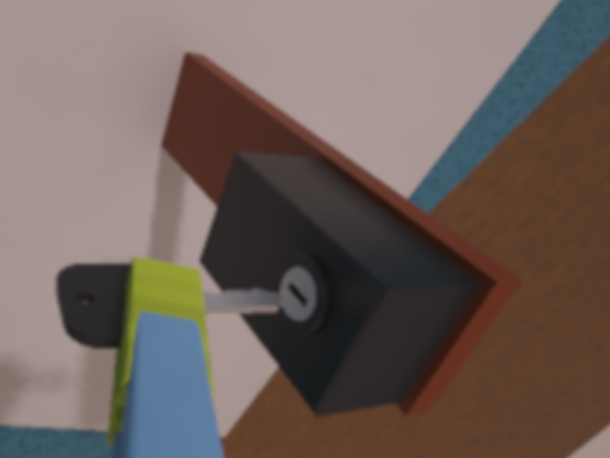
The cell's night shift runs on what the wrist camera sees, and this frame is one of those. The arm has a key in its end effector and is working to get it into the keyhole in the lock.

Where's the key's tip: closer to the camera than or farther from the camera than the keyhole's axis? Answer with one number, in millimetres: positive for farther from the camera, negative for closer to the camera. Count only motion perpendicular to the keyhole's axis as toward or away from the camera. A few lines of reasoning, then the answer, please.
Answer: Tip at (281, 299), keyhole at (297, 294)
Gap along the axis ≈ 6.6 mm
Pushed straight in, it lands at (302, 298)
Its miss has a component of 4.2 px closer to the camera
Scale that way ≈ 2.61 px/mm
Offset = 4.2 / 2.61 = 1.6 mm
=> -1.6

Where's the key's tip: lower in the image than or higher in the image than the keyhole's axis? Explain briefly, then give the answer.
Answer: Tip at (281, 299), keyhole at (297, 294)
Gap along the axis ≈ 6.6 mm
Pushed straight in, it lands at (302, 298)
Its miss has a component of 4.1 px down in the image
Scale that way ≈ 3.95 px/mm
Offset = 4.1 / 3.95 = 1.0 mm
=> Lower

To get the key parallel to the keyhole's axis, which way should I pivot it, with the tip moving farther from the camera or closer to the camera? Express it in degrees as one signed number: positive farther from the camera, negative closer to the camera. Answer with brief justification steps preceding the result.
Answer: If it were straight, the key would be seen about 52° from end-on
It's seen about 59° from end-on
Its rear end leans 59 - 52 = 7° farther from the camera, so its tip points closer to the camera
=> +7
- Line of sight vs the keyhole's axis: 50°
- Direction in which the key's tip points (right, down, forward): [0.95, -0.01, 0.33]
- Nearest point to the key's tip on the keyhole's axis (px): (276, 295)
